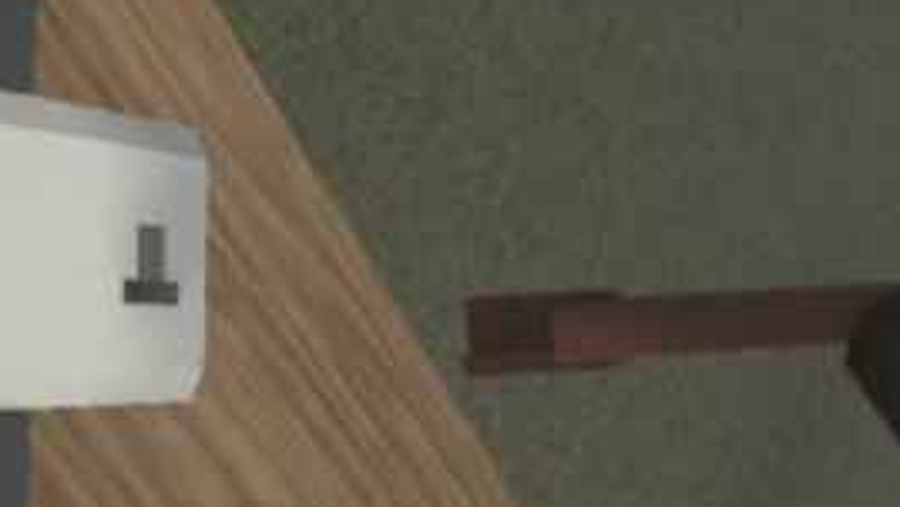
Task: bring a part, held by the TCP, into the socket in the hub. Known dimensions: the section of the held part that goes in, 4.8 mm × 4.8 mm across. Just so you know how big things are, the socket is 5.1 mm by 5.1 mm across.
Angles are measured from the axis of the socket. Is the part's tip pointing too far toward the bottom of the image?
Yes

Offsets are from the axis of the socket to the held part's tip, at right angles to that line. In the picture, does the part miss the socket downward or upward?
It misses downward in the picture.

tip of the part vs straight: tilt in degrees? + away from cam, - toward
-11°

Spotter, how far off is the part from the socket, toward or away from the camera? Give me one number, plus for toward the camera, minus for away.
+3.1 mm
